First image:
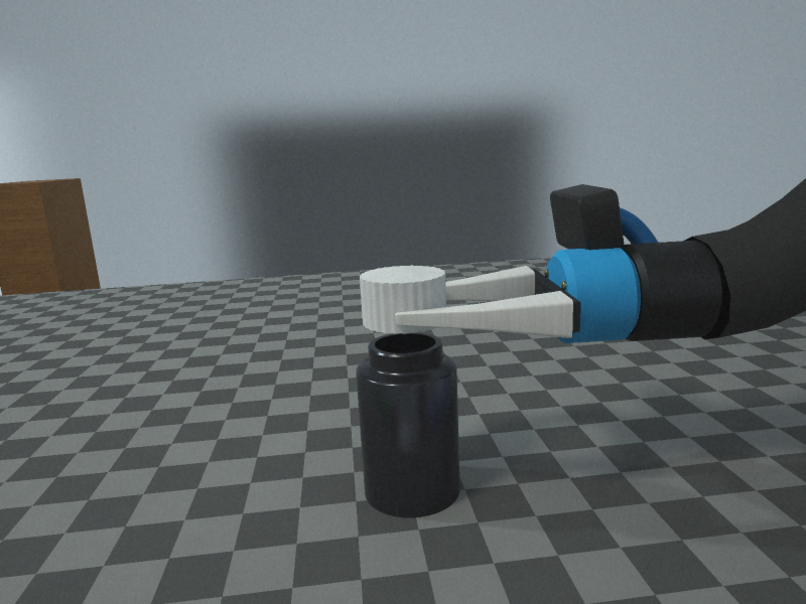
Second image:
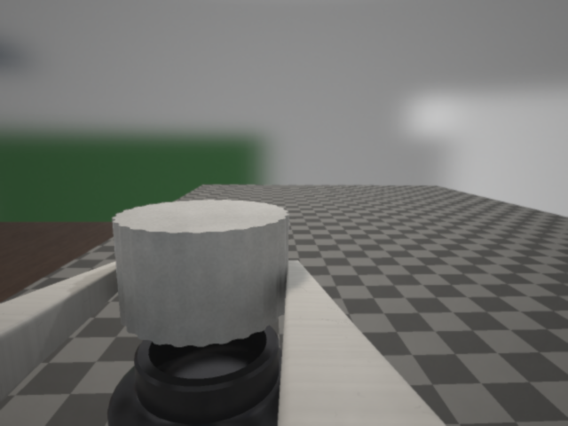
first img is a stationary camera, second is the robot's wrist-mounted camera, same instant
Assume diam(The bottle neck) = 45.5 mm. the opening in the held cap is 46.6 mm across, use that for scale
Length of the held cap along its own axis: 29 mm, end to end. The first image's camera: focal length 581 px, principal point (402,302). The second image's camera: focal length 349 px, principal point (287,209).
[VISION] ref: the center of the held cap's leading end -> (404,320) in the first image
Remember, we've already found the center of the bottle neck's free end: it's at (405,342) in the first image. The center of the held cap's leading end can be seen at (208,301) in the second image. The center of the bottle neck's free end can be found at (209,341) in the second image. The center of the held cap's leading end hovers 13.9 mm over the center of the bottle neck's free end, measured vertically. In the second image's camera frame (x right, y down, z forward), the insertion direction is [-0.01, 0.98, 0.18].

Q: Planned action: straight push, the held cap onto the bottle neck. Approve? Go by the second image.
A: Yes. It's lined up and straight, so guide it straight on.
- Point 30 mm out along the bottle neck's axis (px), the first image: (402,295)
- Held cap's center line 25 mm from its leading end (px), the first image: (402,280)
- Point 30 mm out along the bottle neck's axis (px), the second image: (206,252)
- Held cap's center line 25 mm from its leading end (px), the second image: (205,225)
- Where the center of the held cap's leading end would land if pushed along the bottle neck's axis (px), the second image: (209,342)
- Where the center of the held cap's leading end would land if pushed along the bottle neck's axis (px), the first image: (405,342)
